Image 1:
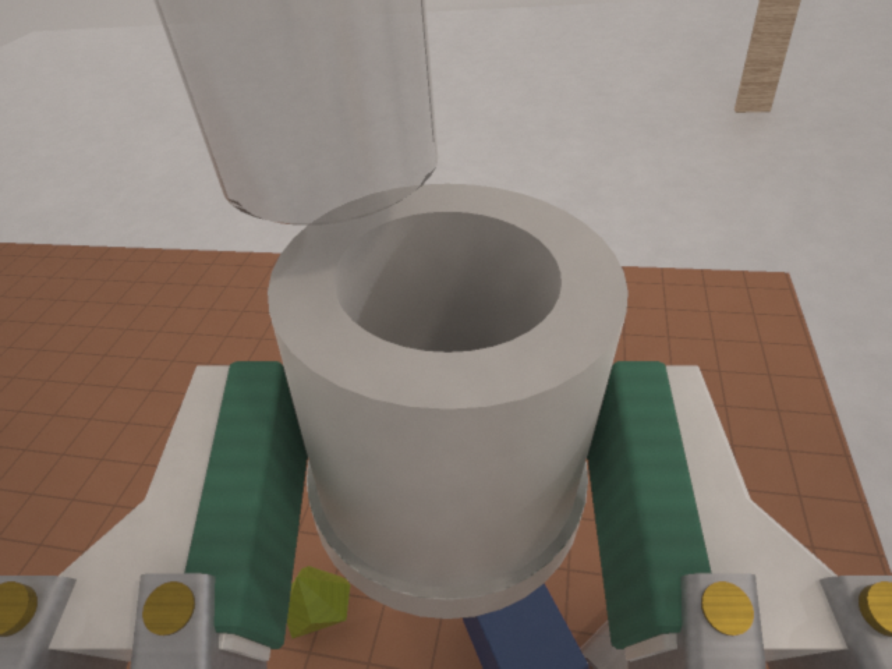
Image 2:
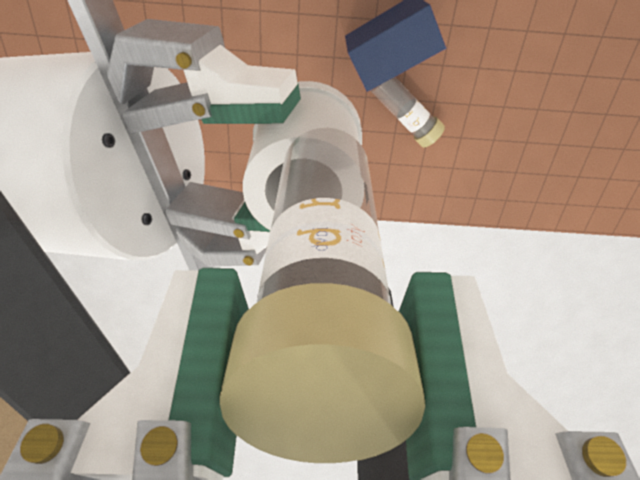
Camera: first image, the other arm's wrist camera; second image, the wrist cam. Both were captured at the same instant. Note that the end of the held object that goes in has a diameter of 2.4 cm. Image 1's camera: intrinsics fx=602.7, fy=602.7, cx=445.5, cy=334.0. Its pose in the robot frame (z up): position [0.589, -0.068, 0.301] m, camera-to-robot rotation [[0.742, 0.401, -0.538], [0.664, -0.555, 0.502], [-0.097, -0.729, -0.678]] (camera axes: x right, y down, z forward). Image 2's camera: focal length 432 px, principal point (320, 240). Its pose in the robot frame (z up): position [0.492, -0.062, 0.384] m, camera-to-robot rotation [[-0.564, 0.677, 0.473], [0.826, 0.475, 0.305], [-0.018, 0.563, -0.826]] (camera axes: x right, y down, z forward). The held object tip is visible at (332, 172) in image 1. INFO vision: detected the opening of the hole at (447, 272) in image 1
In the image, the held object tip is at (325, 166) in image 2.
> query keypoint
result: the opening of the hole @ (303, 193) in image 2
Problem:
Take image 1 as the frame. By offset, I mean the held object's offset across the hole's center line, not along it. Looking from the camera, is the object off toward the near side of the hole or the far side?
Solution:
Far side
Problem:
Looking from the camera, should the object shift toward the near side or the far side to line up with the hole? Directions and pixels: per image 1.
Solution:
Near side
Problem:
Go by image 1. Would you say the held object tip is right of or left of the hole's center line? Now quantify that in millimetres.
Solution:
Left, 12 mm
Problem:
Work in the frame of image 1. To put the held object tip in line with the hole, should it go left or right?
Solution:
Right
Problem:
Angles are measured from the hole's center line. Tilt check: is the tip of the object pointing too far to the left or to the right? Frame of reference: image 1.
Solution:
right
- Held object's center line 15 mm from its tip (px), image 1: (301, 28)
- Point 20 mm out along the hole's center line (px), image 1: (448, 89)
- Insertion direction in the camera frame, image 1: [0.00, 0.73, 0.69]
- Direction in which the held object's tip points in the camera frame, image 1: [0.07, 0.73, 0.68]
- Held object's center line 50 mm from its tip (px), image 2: (323, 283)
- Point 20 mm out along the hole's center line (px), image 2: (300, 232)
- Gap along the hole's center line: 7 mm
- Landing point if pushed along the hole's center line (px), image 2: (325, 154)
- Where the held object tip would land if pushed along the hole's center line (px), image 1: (340, 227)
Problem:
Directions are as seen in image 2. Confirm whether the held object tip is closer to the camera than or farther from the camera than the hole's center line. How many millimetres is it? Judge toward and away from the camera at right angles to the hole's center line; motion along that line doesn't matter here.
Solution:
Closer, 14 mm
